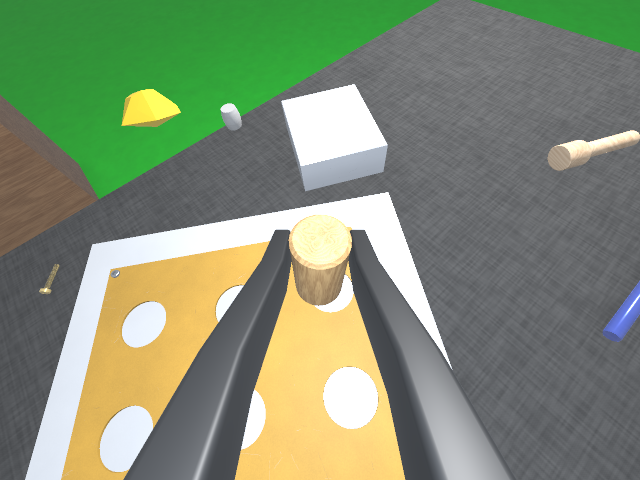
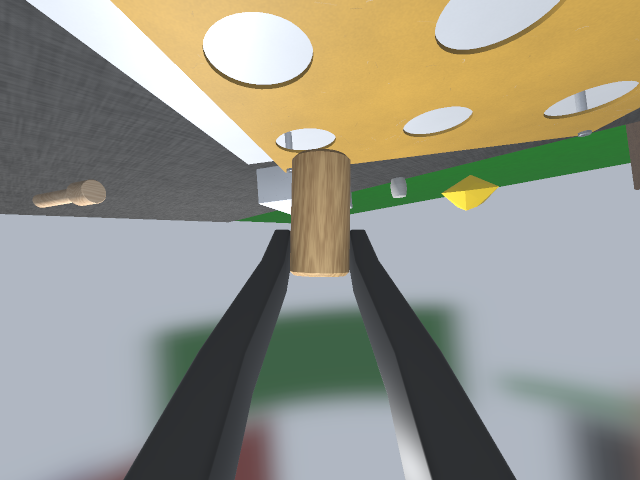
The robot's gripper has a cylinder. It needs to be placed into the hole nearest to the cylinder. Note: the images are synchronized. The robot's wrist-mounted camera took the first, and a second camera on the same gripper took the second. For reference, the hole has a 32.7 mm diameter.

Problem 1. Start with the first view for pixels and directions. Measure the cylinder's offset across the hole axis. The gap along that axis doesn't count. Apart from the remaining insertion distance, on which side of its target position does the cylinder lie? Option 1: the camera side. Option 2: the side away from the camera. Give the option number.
2
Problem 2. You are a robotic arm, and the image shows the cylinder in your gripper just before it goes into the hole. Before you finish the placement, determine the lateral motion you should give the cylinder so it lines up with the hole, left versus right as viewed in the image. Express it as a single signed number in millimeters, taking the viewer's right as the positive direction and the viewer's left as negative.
+7.5 mm
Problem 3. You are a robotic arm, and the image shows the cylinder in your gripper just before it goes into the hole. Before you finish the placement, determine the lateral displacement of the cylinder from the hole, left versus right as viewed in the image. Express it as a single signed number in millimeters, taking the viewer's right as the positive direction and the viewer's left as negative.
-7.5 mm
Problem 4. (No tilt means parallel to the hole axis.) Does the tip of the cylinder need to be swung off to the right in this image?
Yes.
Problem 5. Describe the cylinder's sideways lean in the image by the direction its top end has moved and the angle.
Right, 5°
